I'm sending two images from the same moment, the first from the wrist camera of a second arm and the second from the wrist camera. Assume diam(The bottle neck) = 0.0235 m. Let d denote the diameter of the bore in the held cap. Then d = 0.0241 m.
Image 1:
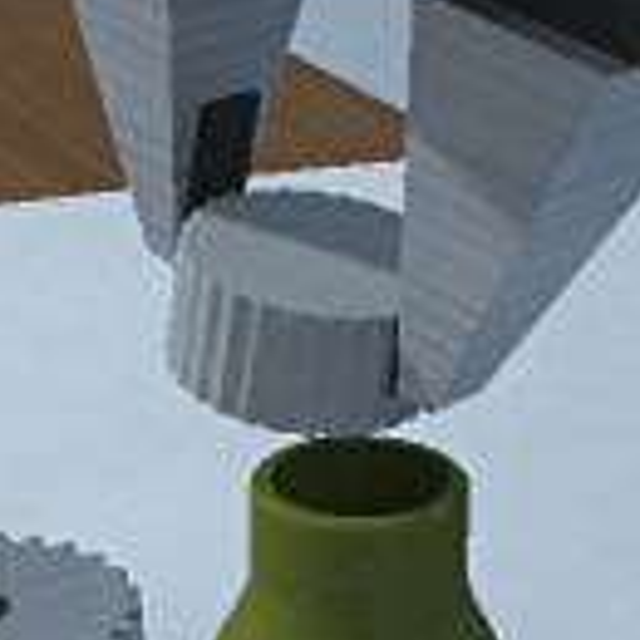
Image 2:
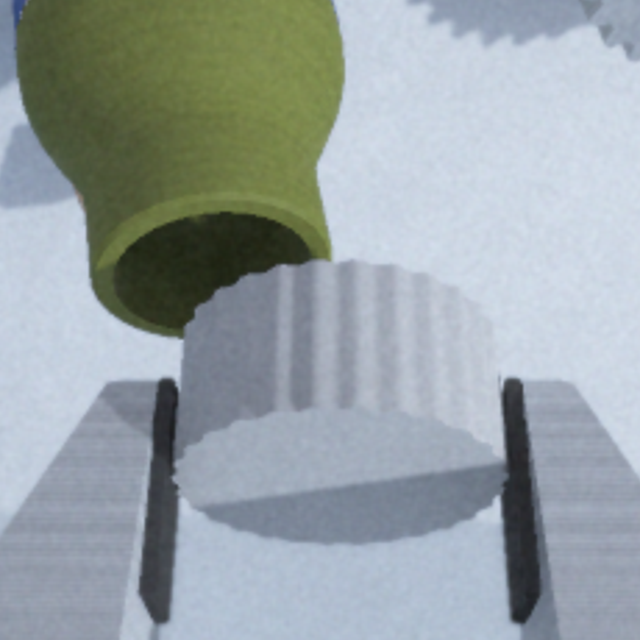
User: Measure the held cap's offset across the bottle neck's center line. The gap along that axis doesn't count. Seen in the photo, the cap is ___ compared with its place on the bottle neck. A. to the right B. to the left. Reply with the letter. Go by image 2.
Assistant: A
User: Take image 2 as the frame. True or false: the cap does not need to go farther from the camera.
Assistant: True
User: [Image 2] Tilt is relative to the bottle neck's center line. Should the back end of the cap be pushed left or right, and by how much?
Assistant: Right, 10°
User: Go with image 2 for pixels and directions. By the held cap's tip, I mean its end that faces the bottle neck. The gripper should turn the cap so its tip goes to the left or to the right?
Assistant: So the tip goes to the left.
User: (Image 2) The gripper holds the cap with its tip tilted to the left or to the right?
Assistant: The tip is tilted to the right.
